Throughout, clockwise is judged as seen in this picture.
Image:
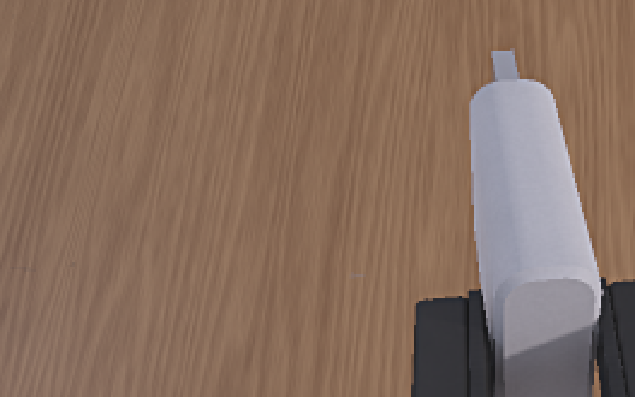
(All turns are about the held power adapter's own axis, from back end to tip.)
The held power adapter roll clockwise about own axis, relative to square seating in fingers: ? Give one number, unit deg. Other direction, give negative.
5
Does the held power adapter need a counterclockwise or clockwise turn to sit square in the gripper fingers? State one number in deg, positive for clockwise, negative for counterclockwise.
-5
